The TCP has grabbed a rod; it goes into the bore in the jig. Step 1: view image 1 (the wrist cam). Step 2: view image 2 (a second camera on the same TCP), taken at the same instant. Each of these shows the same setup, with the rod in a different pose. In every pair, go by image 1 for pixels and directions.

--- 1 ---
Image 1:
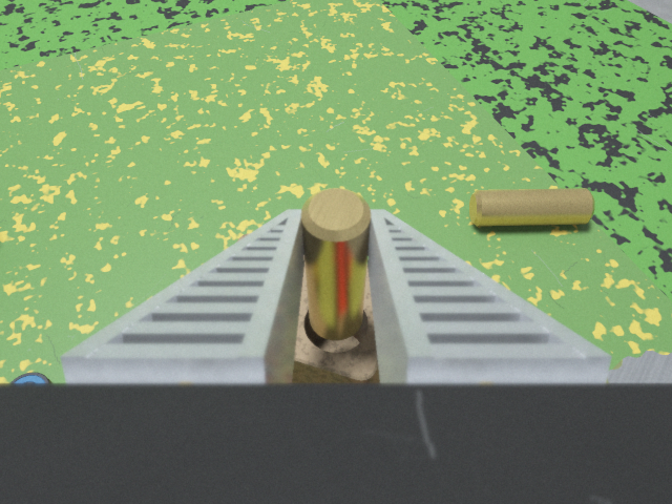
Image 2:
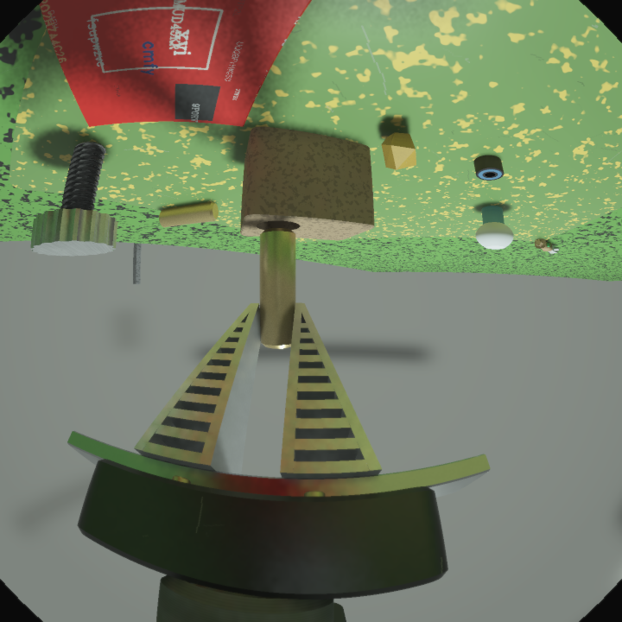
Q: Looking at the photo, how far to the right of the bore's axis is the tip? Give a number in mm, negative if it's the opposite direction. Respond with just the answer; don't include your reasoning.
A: 0
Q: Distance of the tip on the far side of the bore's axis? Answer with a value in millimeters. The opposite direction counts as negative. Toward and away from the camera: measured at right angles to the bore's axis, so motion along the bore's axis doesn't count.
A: 0
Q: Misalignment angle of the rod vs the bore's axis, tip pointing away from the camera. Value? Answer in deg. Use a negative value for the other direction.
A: 0
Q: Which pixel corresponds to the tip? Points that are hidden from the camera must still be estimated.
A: [336, 319]

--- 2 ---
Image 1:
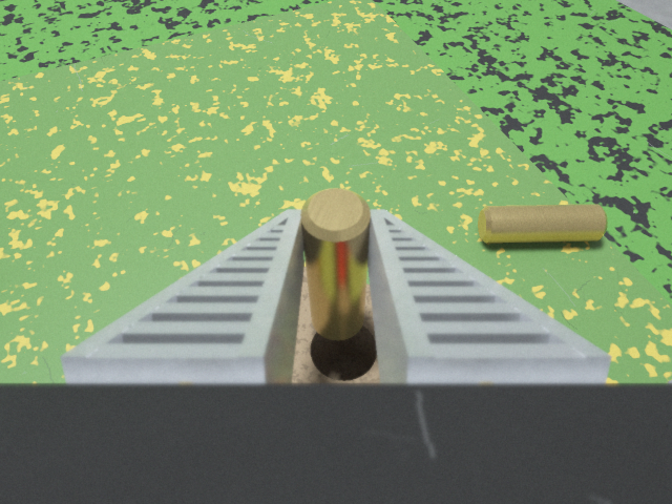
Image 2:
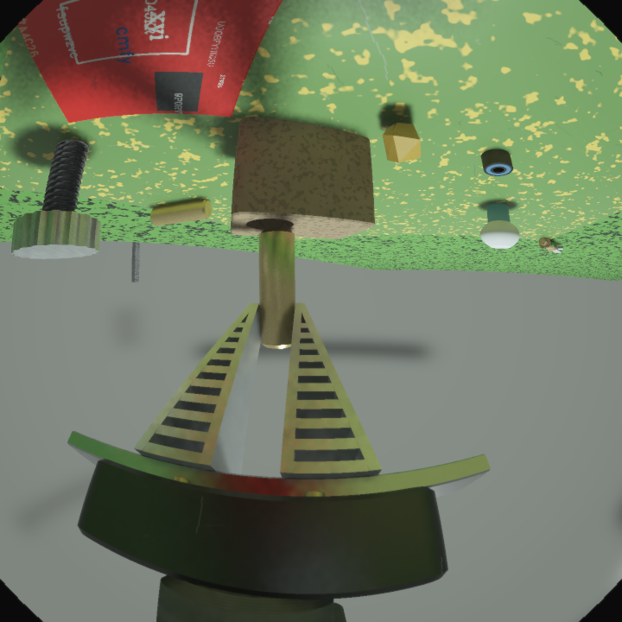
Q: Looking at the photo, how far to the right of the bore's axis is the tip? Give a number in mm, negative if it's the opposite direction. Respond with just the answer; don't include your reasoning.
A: -2
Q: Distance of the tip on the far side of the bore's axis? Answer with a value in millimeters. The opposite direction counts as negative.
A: 11
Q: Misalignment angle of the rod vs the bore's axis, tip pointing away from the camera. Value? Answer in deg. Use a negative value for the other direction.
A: 1
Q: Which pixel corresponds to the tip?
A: [337, 319]
